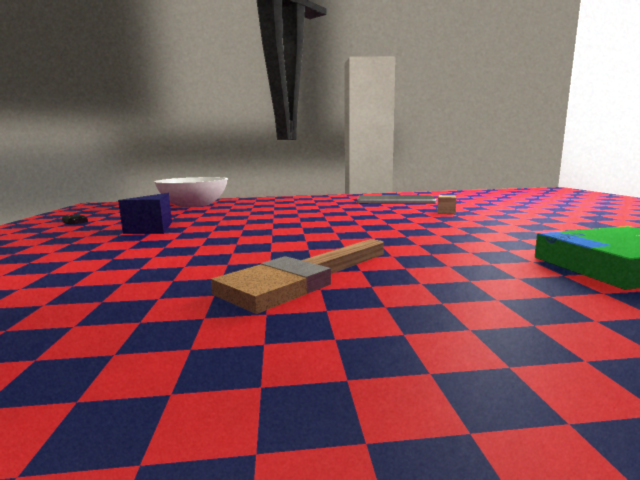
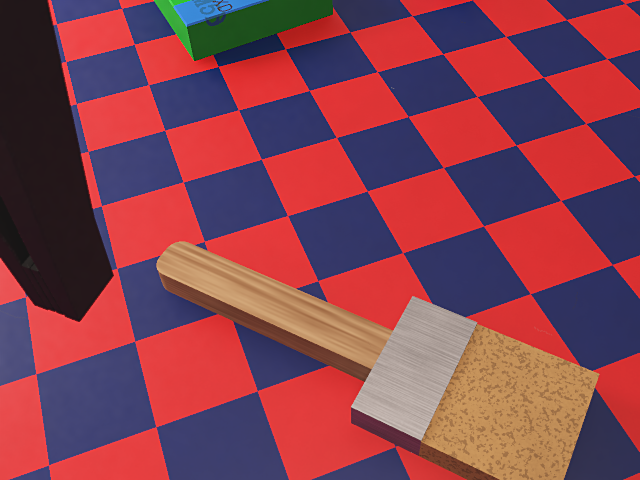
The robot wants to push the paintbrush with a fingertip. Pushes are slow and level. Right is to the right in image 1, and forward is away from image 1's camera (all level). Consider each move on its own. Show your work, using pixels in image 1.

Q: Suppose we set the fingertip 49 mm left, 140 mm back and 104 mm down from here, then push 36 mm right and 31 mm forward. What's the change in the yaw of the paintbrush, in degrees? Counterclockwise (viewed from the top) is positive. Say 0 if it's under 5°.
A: Center of mass: [303, 271]
Path: [200, 300] to [262, 283]
The line of the push goes through the center of mass.
That leaves almost no lever to turn it.
Answer: 0

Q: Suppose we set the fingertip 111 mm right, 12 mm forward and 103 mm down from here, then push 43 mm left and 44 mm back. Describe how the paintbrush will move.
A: Center of mass: [303, 271]
Path: [399, 240] to [362, 252]
The line of the push goes through the center of mass.
That leaves almost no lever to turn it.
Answer: It slides along with almost no turn.

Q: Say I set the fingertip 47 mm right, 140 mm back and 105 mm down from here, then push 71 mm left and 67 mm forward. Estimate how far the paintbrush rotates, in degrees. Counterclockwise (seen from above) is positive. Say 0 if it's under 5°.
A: Center of mass: [303, 271]
Path: [347, 298] to [255, 269]
Looking along the push, its line passes 19 mm left of the center of mass.
Pushing on the left turns it clockwise.
Answer: -37
